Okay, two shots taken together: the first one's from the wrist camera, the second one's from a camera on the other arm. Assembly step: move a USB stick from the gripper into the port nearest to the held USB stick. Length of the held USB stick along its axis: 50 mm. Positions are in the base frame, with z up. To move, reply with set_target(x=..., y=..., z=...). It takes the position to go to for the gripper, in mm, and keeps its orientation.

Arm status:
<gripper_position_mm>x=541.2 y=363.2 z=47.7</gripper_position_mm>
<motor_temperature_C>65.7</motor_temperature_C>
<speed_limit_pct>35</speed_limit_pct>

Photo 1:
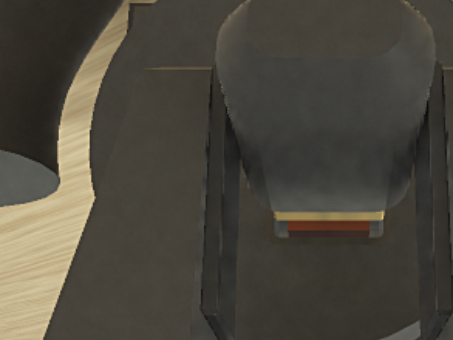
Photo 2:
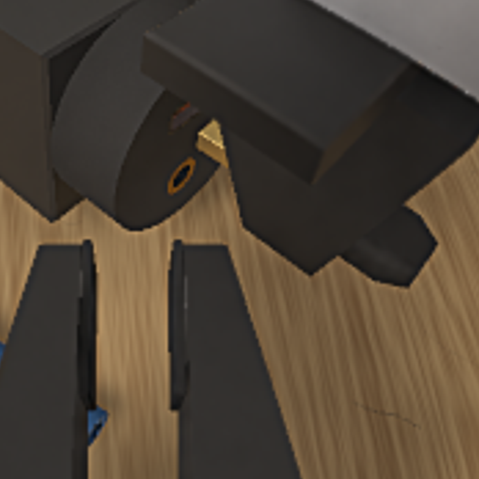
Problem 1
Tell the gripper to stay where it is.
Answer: set_target(x=541.2, y=363.2, z=47.7)
